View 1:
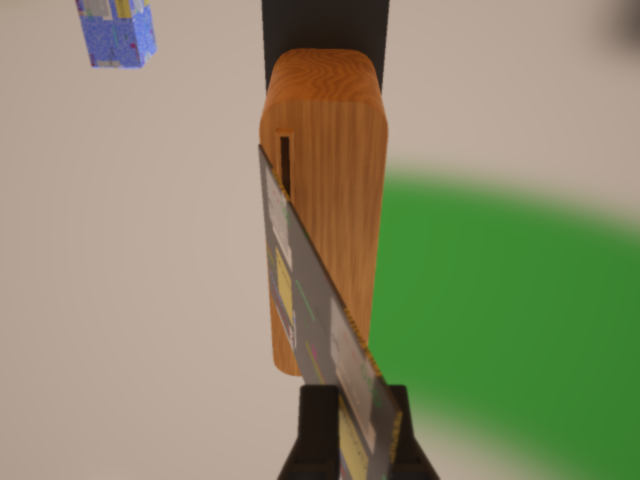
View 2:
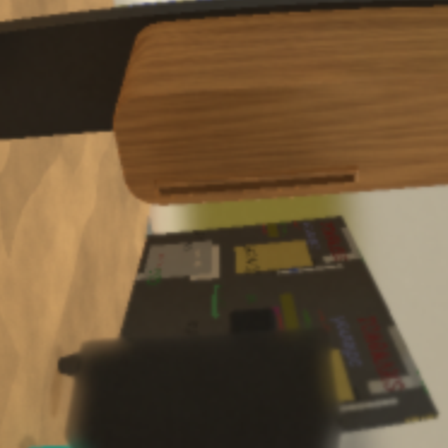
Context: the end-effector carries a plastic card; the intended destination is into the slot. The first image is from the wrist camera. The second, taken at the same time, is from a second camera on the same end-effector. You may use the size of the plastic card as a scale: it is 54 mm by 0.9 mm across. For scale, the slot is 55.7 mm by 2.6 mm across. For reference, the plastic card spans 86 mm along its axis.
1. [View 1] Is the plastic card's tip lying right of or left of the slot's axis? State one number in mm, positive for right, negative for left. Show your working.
Tip at (265, 224), slot at (287, 216)
Gap along the axis ≈ 11.1 mm
Pushed straight in, it lands at (269, 204)
Its miss has a component of 19.2 px left
Scale that way ≈ 3.14 px/mm
Offset = 19.2 / 3.14 = 6.1 mm
Answer: -6.1
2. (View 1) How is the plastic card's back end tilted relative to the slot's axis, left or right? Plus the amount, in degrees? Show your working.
Tip at (265, 224)
50 mm back along its center line: (319, 349)
If it were straight, that would be at (244, 354)
The difference has a component of 73.7 px right
At about 4.48 px/mm, that's 73.7 / 4.48 = 16.5 mm
Its back end leans asin(16.5 / 50) = 19° that way, so its tip points left
Answer: Right, 19 degrees
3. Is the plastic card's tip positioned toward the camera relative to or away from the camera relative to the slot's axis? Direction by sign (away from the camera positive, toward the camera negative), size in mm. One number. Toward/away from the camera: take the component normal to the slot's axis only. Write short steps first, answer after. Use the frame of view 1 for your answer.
View 1: tip at (265, 224), slot at (287, 216)
View 2: tip at (244, 226), slot at (257, 185)
Let g be the gap along the axis, d the offset away from view 1's camera, and s the offset to the right in view 1
s ≈ -6.1 mm
In view 1 it looks 3.3 mm out along the axis: 0.56 g + 0.83 d + 0.03 s = 3.3
In view 2 it looks -4.3 mm across the axis (right is positive): 0.99 d + 0.16 s = -4.3
Solving: g = 11.2 mm, d = -3.4 mm
Answer: -3.4
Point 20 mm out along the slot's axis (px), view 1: (282, 254)
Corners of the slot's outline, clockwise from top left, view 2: (158, 188), (354, 174), (354, 181), (160, 195)
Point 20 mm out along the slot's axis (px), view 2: (261, 232)
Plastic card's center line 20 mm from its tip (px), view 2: (247, 257)
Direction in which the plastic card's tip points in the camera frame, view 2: [-0.01, -0.28, 0.96]
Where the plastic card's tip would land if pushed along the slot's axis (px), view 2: (243, 201)
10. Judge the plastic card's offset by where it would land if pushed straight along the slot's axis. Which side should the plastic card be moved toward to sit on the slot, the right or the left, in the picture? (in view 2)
right
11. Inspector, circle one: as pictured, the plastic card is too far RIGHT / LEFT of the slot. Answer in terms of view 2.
Left
